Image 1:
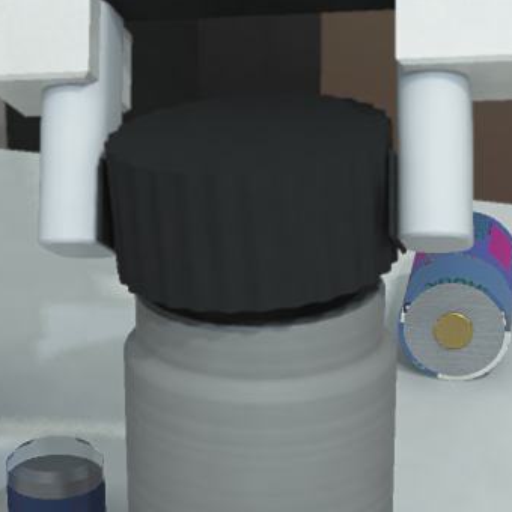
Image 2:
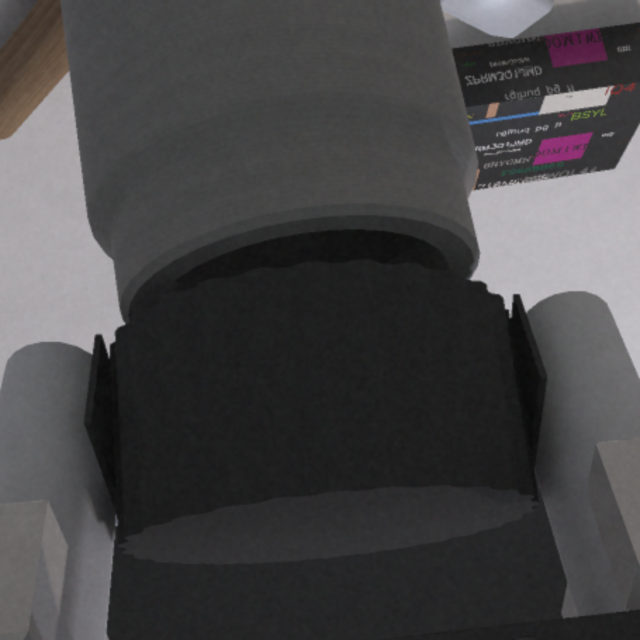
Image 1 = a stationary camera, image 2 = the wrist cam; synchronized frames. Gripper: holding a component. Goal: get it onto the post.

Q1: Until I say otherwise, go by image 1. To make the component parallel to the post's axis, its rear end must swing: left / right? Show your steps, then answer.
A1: Leading end at [257, 260]
20 mm back along its center line: [249, 163]
If it were straight, that would be at [257, 163]
The difference has a component of 7.6 px left
At about 5.21 px/mm, that's 7.6 / 5.21 = 1.5 mm
Its rear end leans asin(1.5 / 20) = 4° that way, so its leading end points right
Answer: Right
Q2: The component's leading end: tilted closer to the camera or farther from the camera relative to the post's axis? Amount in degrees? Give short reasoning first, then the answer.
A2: Leading end at [257, 260]
20 mm back along its center line: [249, 163]
If it were straight, that would be at [257, 163]
The difference has a component of 0.4 px farther from the camera
At about 1.58 px/mm, that's 0.4 / 1.58 = 0.3 mm
Its rear end leans asin(0.3 / 20) = 1° that way, so its leading end points closer to the camera
Answer: Closer, 1°
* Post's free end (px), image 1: [259, 281]
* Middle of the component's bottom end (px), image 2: [312, 344]
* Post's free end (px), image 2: [304, 299]
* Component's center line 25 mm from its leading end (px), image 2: [330, 520]
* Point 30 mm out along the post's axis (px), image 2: [343, 510]
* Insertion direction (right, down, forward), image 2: [-0.18, -0.95, 0.25]
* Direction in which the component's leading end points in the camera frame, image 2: [-0.11, -0.96, 0.26]
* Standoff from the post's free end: 5.5 mm
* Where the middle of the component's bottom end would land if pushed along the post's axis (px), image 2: [306, 307]
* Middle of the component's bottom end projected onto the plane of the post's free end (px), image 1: [257, 287]
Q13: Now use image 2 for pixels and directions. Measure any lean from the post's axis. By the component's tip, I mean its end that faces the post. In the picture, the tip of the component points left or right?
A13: right
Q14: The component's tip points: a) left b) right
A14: b
